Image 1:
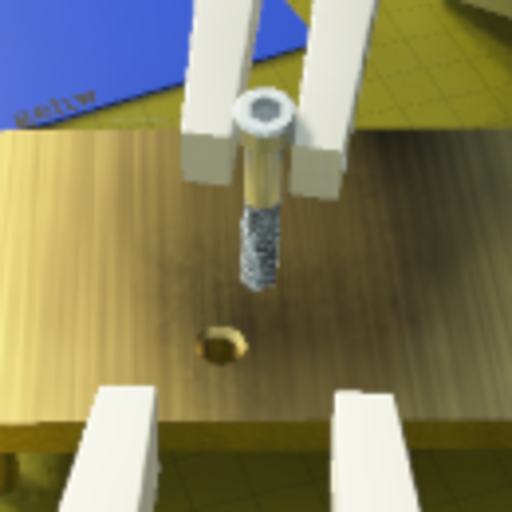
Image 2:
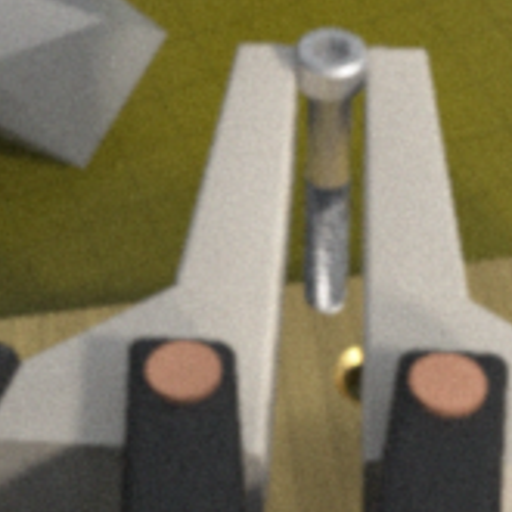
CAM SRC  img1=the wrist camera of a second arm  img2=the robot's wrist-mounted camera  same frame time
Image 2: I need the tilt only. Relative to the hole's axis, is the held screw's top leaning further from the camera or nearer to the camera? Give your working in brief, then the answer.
If it were straight, the held screw would be seen about 32° from end-on
It's seen about 42° from end-on
Its top leans 42 - 32 = 10° further from the camera, so its leading end points nearer to the camera
Answer: further

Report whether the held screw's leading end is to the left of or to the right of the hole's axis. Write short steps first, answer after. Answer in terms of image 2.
Leading end at (324, 297), hole at (365, 376)
Gap along the axis ≈ 13.5 mm
Pushed straight in, it lands at (324, 370)
Its miss has a component of 40.9 px to the left
Scale that way ≈ 9.93 px/mm
Offset = 40.9 / 9.93 = 4.1 mm
Answer: left

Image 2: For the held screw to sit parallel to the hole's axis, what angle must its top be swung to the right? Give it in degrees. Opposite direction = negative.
-1

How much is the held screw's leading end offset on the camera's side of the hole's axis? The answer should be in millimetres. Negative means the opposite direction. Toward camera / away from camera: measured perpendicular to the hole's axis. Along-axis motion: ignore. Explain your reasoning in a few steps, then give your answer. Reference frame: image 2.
Image 2: leading end at (324, 297), hole at (365, 376)
Image 1: leading end at (259, 276), hole at (220, 345)
Let g be the gap along the axis, d the offset away from image 2's camera, and s the offset to the right in image 2
s ≈ -4.1 mm
In image 2 it looks 6.8 mm out along the axis: 0.48 g + 0.88 d + 0.02 s = 6.8
In image 1 it looks 8.1 mm out along the axis: 0.65 g - 0.76 d + 0.08 s = 8.1
Solving: g = 13.5 mm, d = 0.5 mm
Answer: -0.5
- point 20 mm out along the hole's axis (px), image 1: (226, 230)
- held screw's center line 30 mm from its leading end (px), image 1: (265, 111)
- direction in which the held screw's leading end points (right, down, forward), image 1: [0.04, 0.58, 0.81]
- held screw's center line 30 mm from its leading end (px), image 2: (331, 51)
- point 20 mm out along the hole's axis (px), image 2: (369, 265)
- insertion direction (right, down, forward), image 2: [0.04, 0.74, 0.67]
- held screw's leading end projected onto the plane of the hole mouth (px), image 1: (253, 352)
